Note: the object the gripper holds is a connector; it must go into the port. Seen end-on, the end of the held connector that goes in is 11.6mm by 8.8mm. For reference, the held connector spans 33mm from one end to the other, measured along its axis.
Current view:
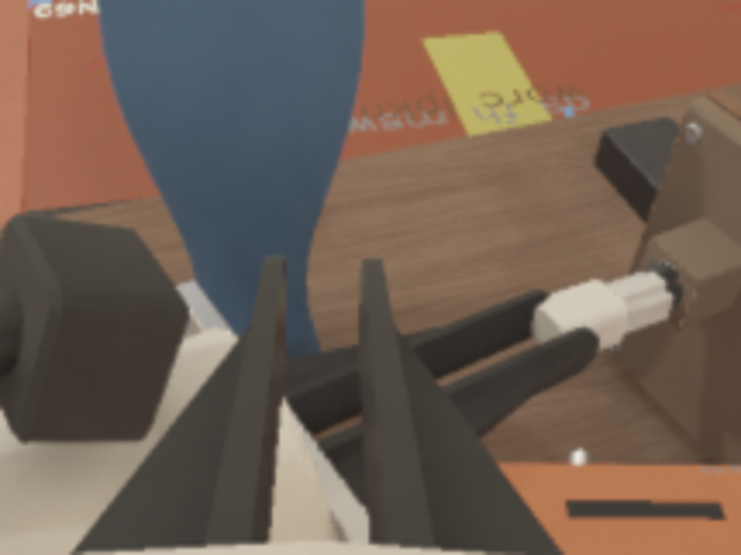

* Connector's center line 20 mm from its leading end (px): (591, 316)
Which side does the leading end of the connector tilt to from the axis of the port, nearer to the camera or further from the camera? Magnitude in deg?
1° further
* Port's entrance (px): (664, 284)
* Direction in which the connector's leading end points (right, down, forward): [0.90, -0.30, 0.32]
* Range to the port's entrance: 24.7 cm
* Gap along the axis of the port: 0.0032 m
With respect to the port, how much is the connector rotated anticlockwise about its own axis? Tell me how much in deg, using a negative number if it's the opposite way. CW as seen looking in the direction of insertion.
7
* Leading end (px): (655, 294)
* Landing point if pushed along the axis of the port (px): (664, 290)
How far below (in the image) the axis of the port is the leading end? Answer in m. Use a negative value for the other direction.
0.0016
